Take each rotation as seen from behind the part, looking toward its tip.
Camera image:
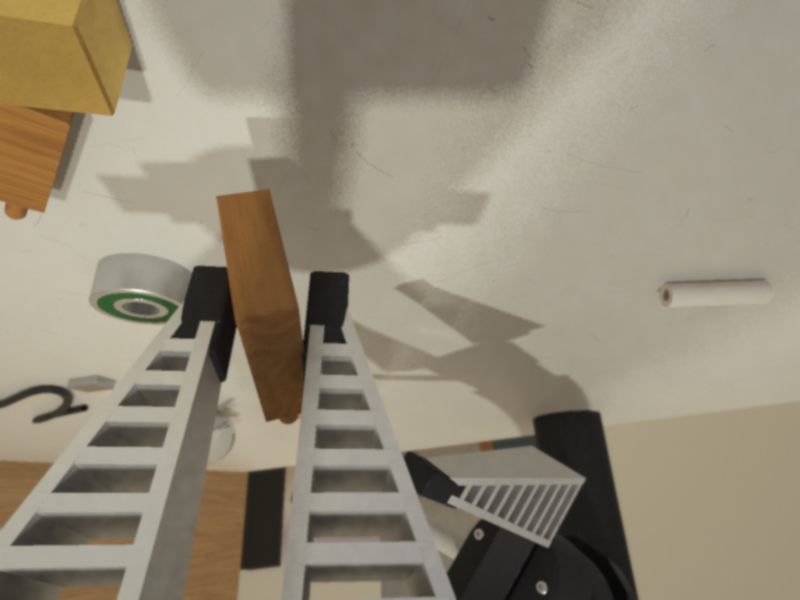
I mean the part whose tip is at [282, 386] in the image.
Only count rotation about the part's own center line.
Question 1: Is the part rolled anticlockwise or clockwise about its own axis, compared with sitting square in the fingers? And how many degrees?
16° anticlockwise
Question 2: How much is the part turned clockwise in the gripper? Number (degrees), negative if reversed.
-16
